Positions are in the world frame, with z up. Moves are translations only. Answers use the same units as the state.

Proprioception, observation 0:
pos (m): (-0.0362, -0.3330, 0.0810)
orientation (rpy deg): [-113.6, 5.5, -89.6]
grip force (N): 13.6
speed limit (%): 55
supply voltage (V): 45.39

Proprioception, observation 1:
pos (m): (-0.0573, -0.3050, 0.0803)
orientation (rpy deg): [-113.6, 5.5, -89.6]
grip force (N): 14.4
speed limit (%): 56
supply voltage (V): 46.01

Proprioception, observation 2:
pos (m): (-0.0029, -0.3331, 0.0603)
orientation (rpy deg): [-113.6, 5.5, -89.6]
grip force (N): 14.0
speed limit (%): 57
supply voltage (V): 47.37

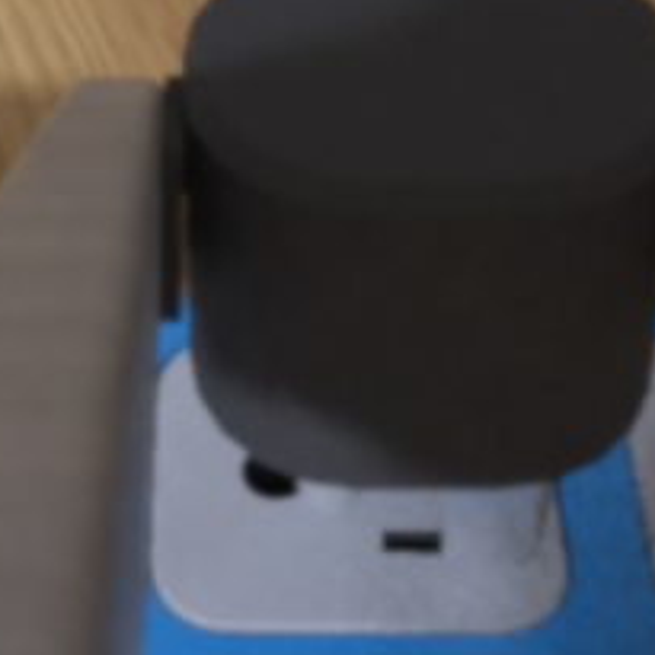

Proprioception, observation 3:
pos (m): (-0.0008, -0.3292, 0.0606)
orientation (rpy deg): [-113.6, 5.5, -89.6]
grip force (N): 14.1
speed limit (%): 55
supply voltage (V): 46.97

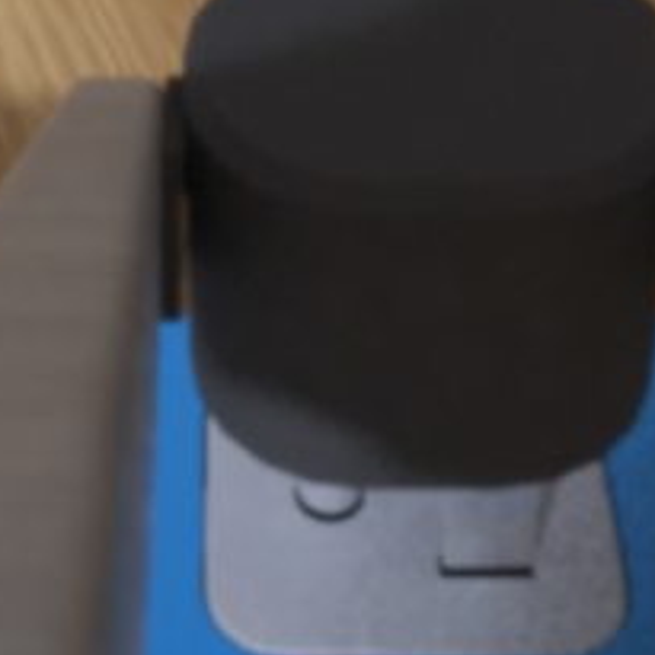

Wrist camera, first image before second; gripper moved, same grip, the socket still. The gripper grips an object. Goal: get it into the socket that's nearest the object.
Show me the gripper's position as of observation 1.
(-0.0573, -0.3050, 0.0803)
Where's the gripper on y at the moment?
-0.3292
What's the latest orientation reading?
[-113.6, 5.5, -89.6]
